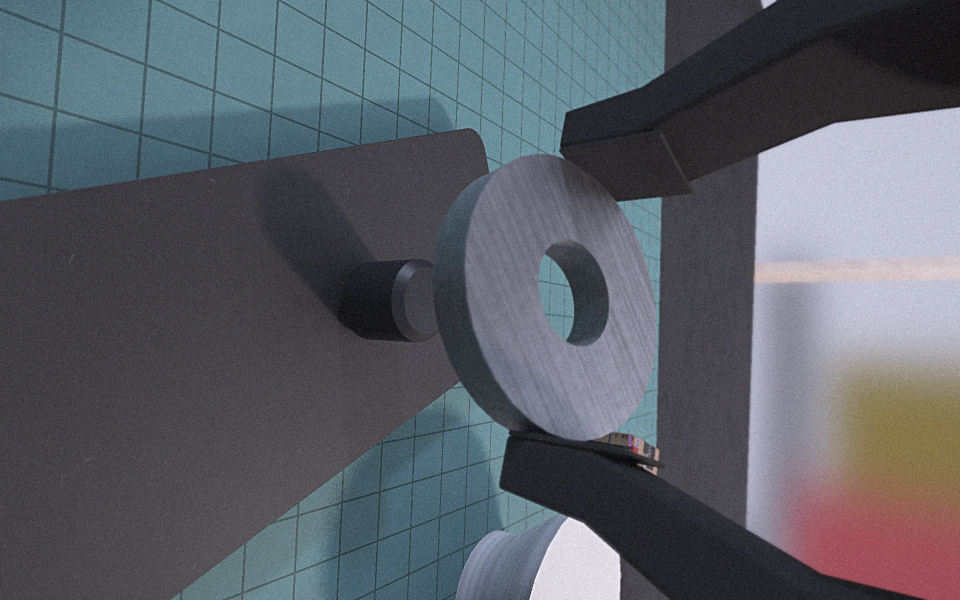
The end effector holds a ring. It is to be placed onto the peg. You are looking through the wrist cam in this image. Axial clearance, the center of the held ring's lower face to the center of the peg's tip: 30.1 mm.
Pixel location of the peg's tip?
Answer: [427, 300]

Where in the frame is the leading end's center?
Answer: [540, 300]

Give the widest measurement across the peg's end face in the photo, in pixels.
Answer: 67

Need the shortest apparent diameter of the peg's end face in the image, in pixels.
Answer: 44

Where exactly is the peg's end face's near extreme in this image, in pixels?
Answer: [404, 300]

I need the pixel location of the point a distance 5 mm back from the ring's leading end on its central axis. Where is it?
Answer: [559, 296]

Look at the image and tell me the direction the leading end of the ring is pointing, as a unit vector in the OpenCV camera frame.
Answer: [-0.65, 0.18, 0.74]

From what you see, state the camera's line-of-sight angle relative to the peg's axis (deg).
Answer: 48.7

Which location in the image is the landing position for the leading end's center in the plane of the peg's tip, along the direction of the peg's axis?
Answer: [427, 300]

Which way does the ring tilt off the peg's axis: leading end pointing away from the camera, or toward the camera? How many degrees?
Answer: 12.4 degrees away

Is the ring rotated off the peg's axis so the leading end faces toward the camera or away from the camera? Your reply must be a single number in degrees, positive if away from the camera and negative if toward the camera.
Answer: 12.4

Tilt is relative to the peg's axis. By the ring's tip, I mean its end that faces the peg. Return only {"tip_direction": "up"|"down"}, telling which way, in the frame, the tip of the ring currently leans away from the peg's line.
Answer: {"tip_direction": "down"}
